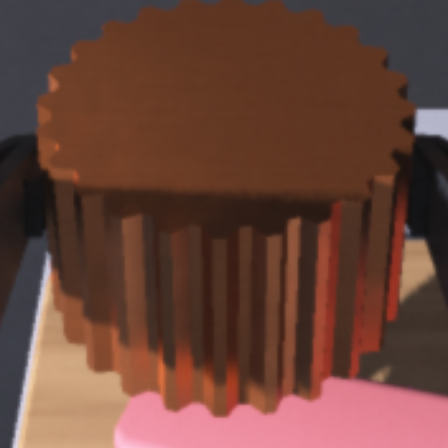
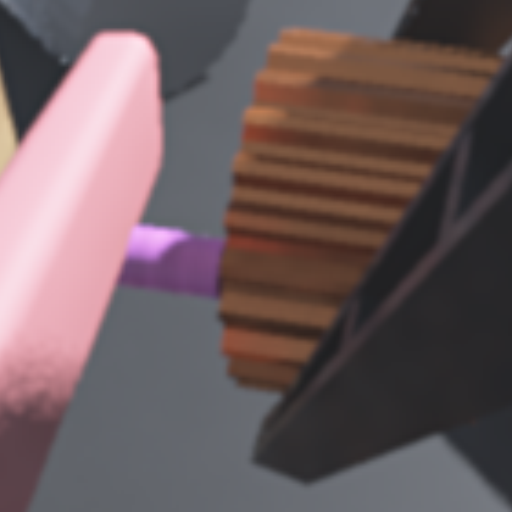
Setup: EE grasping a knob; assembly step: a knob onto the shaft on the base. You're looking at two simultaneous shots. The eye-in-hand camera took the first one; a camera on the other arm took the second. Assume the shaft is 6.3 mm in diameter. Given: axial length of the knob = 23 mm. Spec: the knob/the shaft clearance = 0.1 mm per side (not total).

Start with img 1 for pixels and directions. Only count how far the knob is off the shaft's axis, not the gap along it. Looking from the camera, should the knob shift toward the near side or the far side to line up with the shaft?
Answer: Far side
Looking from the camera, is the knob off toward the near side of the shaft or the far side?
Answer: Near side
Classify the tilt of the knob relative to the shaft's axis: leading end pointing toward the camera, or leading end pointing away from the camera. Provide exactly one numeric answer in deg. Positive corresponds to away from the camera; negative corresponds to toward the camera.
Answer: 1
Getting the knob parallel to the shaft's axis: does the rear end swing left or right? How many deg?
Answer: left, 2°
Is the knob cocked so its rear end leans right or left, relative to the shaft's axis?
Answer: right
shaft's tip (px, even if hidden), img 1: x=236, y=245
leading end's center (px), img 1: x=226, y=276
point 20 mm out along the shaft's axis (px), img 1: x=231, y=101
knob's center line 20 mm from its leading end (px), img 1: x=226, y=126
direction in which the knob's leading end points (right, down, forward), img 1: [0.00, 0.83, 0.56]
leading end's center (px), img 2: x=269, y=207
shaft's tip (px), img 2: x=223, y=269
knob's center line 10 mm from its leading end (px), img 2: x=369, y=221
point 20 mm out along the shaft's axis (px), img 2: x=414, y=295
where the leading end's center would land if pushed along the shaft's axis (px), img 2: x=218, y=200
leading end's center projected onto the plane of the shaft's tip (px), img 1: x=228, y=312
